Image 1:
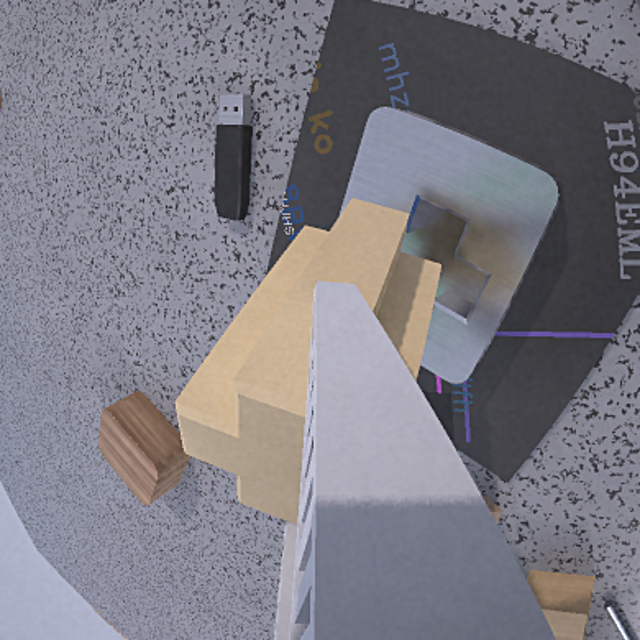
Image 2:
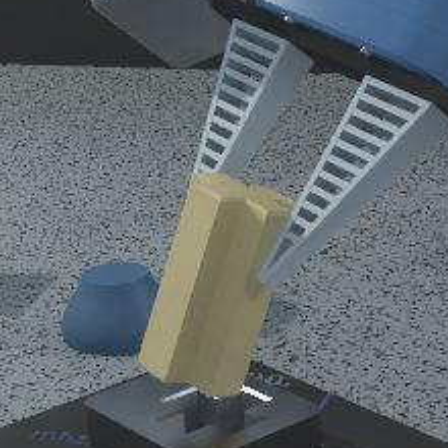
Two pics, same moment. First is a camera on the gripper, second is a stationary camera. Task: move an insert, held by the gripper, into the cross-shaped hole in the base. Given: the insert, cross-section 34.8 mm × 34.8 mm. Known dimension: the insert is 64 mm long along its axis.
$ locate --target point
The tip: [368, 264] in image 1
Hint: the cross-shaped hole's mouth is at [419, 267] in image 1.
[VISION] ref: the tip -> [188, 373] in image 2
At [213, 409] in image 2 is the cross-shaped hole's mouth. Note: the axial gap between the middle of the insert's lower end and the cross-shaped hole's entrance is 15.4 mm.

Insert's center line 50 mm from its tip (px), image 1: [301, 408]
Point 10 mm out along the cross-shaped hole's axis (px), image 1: [405, 275]
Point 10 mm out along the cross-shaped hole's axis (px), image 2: [211, 381]
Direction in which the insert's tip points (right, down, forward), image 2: [-0.27, 0.94, 0.20]
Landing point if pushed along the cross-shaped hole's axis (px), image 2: [192, 417]
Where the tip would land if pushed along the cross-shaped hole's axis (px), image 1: [393, 252]
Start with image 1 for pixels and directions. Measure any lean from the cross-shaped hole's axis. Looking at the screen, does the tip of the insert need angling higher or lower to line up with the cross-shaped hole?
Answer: Lower
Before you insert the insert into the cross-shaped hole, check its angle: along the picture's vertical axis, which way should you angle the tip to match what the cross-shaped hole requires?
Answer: Down
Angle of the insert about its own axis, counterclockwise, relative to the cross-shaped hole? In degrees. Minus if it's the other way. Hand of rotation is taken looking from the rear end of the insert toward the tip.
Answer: 3
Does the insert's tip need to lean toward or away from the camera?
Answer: It needs to lean toward the camera.
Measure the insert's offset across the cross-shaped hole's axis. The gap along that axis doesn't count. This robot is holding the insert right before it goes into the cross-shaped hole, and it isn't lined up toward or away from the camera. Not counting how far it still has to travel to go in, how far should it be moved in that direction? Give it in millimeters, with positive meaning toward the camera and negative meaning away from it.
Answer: +5.1 mm
